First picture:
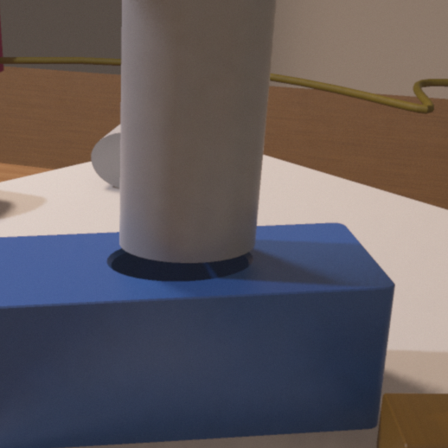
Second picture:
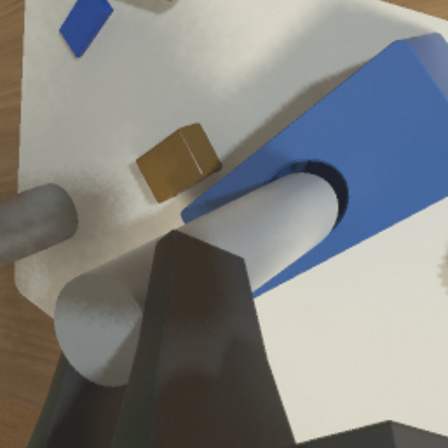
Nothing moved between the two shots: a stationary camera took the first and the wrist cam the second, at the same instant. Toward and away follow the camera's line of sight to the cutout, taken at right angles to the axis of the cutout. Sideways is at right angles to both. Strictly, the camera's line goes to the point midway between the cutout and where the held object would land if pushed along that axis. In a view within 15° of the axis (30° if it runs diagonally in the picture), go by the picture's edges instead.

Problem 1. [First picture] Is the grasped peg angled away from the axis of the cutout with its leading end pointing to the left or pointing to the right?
left

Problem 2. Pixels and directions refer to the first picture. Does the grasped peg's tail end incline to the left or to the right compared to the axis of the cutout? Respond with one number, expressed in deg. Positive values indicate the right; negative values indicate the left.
+1.8

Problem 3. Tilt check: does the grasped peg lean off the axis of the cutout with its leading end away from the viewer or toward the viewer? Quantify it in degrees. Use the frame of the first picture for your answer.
1.4 degrees away

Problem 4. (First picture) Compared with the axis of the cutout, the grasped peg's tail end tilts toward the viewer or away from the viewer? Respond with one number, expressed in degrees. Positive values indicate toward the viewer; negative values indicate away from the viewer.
+1.4

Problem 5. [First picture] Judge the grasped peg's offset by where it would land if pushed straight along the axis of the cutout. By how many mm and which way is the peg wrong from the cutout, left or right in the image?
2 mm right

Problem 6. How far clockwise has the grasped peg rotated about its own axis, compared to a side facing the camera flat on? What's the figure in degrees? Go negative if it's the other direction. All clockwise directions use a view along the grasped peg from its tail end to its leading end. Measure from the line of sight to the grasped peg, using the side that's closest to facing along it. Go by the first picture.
-10.7

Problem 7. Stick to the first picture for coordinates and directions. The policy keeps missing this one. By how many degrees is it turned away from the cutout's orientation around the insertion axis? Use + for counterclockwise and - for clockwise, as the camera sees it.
1.5°

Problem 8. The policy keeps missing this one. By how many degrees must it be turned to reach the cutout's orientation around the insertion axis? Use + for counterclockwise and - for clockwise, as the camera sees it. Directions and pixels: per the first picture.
-1.5°

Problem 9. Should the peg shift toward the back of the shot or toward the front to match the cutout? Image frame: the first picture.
Toward the front

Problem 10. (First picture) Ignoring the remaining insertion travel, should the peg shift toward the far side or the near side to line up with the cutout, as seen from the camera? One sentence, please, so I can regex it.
It should shift toward the near side.
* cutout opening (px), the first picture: (180, 259)
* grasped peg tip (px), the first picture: (187, 242)
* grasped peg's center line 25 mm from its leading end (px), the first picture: (192, 136)
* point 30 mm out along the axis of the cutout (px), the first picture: (181, 130)
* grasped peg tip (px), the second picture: (293, 214)
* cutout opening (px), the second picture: (299, 203)
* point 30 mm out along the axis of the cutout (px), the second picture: (251, 234)
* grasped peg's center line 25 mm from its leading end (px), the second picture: (249, 240)
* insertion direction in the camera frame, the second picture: [0.60, -0.35, 0.72]
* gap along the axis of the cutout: 3 mm
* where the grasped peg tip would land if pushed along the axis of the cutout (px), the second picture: (297, 211)
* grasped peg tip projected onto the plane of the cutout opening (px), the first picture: (187, 255)
